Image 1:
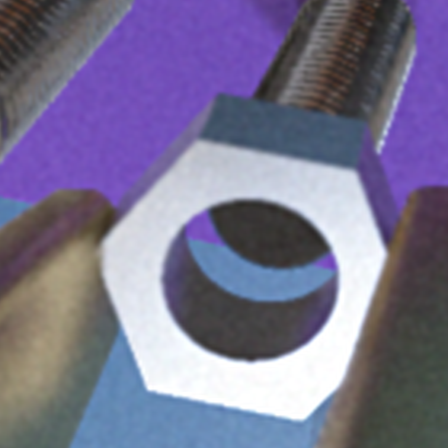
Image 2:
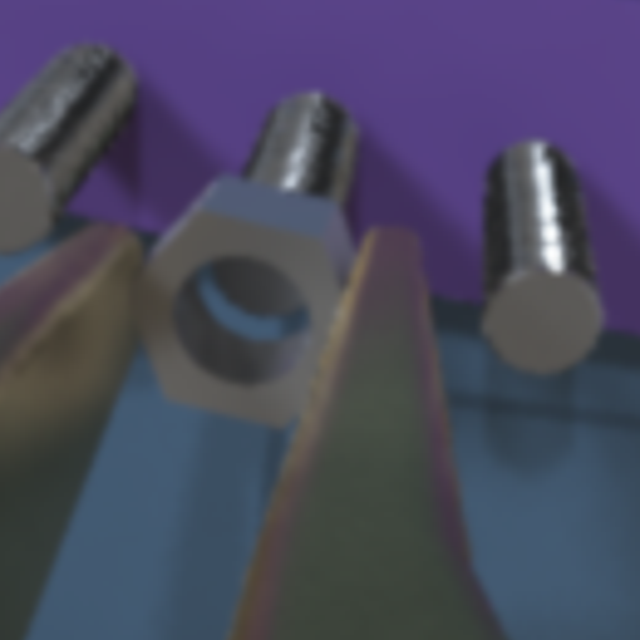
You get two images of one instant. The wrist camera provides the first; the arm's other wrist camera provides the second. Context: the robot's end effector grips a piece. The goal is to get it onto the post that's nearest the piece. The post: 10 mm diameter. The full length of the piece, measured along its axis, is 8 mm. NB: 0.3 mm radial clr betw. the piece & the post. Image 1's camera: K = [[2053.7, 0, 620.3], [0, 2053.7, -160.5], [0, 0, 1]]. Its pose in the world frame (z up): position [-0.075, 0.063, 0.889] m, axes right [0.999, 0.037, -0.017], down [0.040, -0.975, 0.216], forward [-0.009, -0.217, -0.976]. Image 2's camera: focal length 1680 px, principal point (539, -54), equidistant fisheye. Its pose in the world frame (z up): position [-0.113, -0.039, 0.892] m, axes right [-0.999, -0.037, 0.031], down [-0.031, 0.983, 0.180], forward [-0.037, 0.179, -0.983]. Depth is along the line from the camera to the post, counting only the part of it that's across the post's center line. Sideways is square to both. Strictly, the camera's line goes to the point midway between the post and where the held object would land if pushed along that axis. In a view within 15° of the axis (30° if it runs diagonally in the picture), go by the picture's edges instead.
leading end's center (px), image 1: (269, 223)
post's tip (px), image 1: (279, 202)
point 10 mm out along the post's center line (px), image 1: (248, 268)
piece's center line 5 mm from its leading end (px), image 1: (258, 257)
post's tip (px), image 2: (267, 265)
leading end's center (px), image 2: (262, 279)
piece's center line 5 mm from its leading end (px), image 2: (250, 303)
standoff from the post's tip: 3.3 mm
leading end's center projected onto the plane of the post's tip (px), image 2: (267, 264)
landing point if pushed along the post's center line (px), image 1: (278, 203)
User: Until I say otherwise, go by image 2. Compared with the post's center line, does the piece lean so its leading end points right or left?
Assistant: right
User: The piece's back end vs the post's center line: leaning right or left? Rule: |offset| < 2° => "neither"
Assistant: left
